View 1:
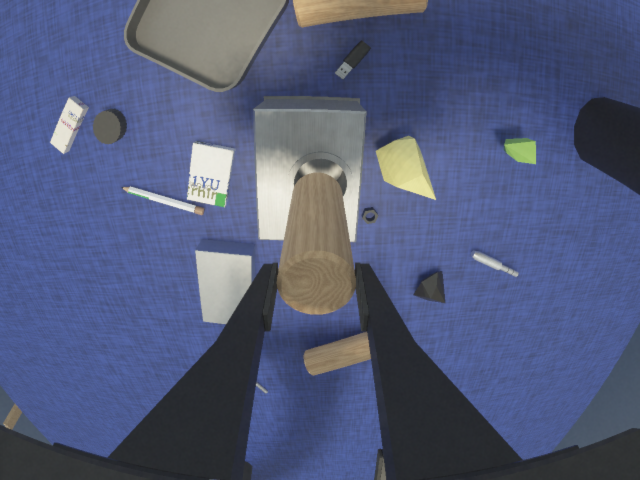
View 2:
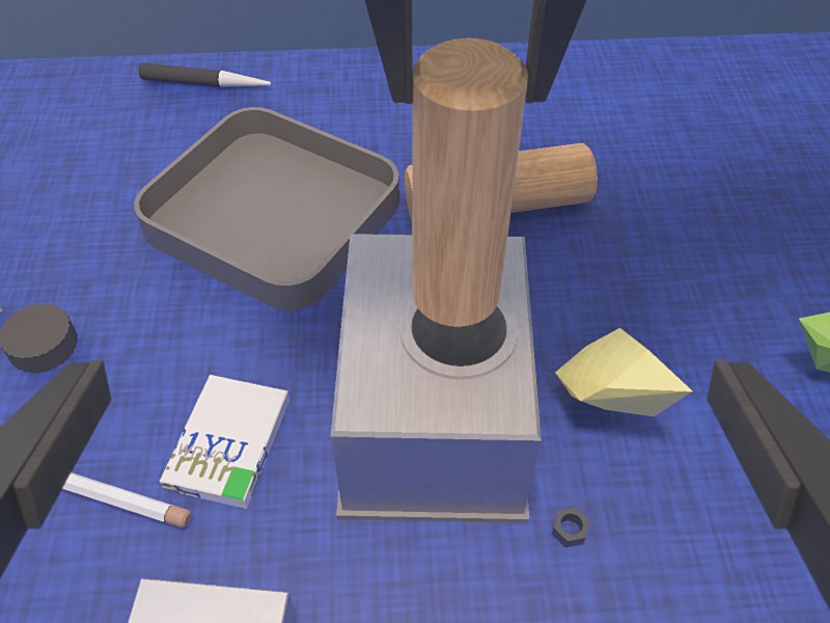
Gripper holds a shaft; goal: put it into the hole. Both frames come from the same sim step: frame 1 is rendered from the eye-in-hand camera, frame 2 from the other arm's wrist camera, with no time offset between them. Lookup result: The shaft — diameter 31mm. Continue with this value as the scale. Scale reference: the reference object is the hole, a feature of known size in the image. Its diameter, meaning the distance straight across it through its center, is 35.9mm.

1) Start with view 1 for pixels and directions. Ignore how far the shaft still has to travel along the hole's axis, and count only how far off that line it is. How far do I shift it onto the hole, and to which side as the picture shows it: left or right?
1.9 mm to the right
